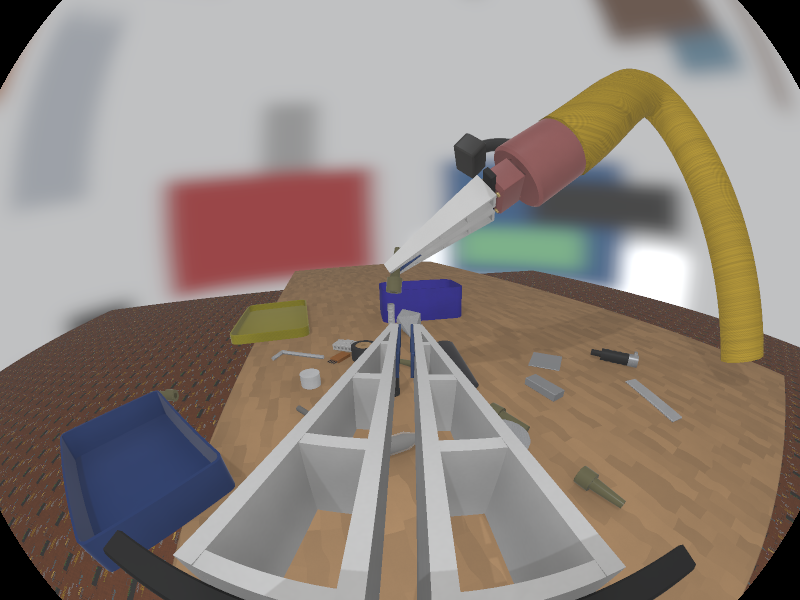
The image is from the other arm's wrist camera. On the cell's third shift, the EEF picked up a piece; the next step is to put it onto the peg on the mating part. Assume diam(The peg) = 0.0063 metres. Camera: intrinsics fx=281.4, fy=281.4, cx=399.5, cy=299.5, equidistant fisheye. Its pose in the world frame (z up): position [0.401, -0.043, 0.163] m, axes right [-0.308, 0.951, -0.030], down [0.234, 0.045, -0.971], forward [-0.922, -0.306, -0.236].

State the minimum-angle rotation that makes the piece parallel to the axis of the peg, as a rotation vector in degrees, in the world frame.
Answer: [0, 24, 0]

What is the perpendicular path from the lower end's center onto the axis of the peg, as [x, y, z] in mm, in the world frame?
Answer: [-1.0, -3.3, 0.0]

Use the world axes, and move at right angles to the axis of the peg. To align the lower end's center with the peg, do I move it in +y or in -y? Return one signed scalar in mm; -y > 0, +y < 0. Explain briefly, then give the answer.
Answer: Move right ≈ -2.8 mm, along [-0.34, 0.94, 0.00]
Move away from the camera ≈ 2.0 mm, along [-0.94, -0.34, 0.00]
y: -2.8 × 0.94 + 2.0 × -0.34 = -3.3 mm
Final answer: 3.3

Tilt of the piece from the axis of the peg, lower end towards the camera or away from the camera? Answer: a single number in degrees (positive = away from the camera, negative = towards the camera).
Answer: -23

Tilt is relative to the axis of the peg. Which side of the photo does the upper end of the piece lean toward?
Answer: The right.

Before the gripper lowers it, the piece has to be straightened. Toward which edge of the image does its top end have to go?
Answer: Left
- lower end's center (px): (393, 292)
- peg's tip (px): (390, 303)
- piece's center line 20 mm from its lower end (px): (395, 271)
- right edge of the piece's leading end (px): (401, 292)
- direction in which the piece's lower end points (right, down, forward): [-0.09, 0.98, -0.16]
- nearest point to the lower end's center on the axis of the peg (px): (390, 291)
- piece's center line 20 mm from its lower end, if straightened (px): (392, 270)
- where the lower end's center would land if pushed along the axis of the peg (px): (393, 304)
